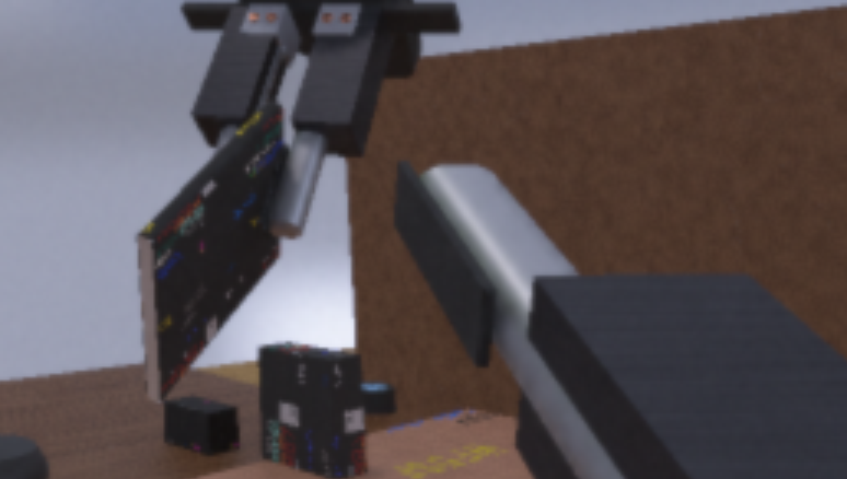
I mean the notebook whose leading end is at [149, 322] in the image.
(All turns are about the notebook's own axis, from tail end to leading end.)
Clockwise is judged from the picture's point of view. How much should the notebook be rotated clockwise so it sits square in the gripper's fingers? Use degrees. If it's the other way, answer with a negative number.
-13
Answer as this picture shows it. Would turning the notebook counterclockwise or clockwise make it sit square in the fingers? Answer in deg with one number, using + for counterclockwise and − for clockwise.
+13
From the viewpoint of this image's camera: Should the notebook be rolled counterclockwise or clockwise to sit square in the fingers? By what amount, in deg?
counterclockwise, 13°
